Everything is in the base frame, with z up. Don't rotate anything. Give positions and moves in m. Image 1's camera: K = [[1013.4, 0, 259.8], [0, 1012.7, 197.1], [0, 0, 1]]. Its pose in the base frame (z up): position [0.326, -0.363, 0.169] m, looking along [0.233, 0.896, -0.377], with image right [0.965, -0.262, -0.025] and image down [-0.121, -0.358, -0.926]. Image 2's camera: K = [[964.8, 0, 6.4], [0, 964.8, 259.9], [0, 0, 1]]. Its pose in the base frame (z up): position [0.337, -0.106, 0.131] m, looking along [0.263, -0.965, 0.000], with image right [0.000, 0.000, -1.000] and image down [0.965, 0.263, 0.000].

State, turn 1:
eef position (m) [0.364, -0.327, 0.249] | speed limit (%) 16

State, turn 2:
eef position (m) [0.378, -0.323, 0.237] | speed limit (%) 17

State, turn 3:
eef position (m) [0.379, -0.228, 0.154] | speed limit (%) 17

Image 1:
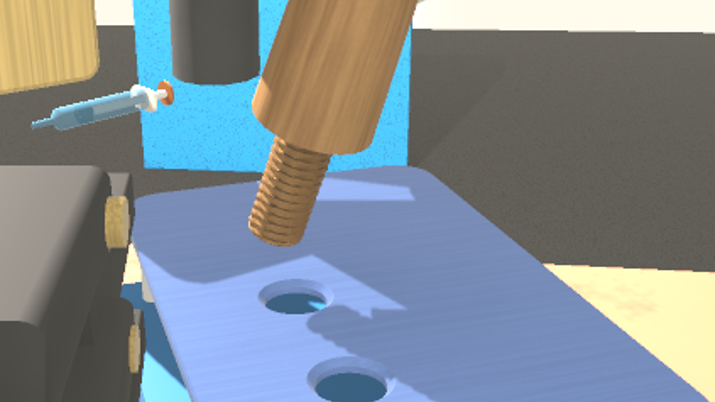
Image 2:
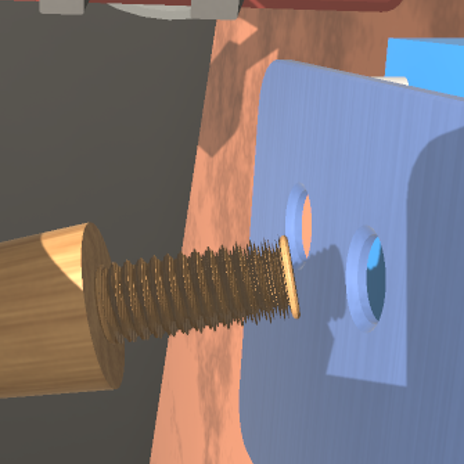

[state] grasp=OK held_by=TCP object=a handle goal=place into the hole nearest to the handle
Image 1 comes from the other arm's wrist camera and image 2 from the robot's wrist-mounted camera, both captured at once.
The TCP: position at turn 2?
[0.378, -0.323, 0.237]
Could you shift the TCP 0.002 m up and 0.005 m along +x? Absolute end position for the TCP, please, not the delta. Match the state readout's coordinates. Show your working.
Now at [0.379, -0.228, 0.154]
Move by [0.005, 0.000, 0.002]
x: 0.379 + 0.005 = 0.384
y: -0.228 + 0.000 = -0.228
z: 0.154 + 0.002 = 0.156
Answer: [0.384, -0.228, 0.156]
